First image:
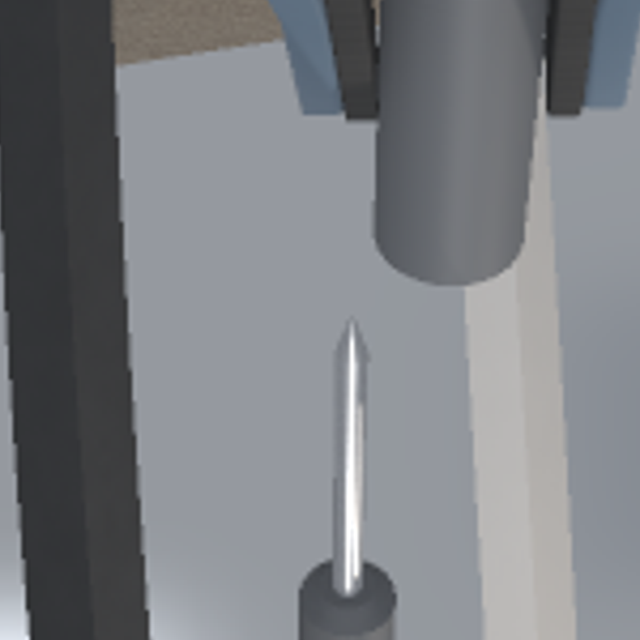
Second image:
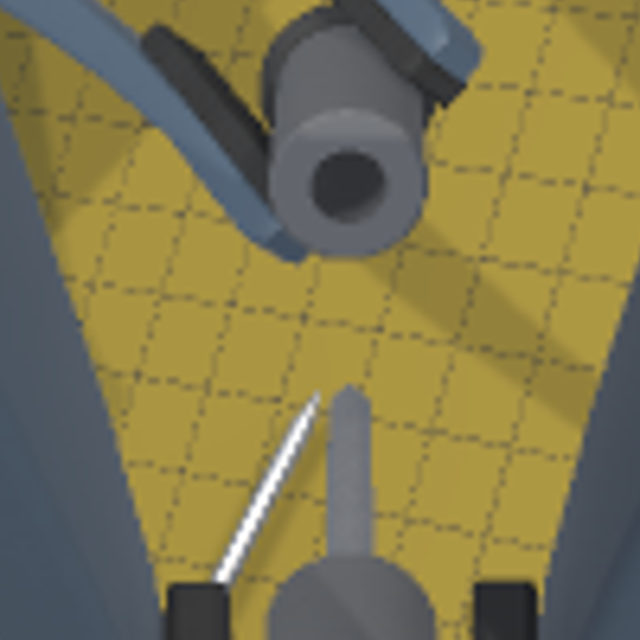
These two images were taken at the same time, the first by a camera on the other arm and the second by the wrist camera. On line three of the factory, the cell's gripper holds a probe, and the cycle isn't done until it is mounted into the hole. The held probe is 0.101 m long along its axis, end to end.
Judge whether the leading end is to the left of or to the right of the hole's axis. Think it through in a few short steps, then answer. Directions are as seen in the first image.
Leading end at (352, 318), hole at (448, 236)
Gap along the axis ≈ 16.0 mm
Pushed straight in, it lands at (355, 177)
Its miss has a component of 96.1 px to the left
Scale that way ≈ 12.97 px/mm
Offset = 96.1 / 12.97 = 7.4 mm
So: Left

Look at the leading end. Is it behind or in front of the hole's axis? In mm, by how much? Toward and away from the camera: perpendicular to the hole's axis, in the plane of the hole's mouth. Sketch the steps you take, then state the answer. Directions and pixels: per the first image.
The first image: leading end at (352, 318), hole at (448, 236)
The second image: leading end at (349, 386), hole at (348, 187)
Let g be the gap along the axis, d the offset away from the first image's camera, and s the offset to the right in the first image
s ≈ -7.4 mm
In the first image it looks 7.4 mm out along the axis: 0.72 g - 0.69 d - 0.02 s = 7.4
In the second image it looks 13.7 mm out along the axis: 0.28 g + 0.62 d - 0.74 s = 13.7
Solving: g = 15.9 mm, d = 6.1 mm
So: Behind, 6.1 mm

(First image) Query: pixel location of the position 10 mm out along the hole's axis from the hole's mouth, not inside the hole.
(442, 326)

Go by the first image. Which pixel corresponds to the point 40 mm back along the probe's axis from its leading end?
(347, 596)

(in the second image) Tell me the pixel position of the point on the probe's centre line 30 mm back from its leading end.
(350, 560)

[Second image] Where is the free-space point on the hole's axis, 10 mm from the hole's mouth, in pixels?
(348, 226)

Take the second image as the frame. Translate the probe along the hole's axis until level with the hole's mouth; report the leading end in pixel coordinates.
(349, 312)
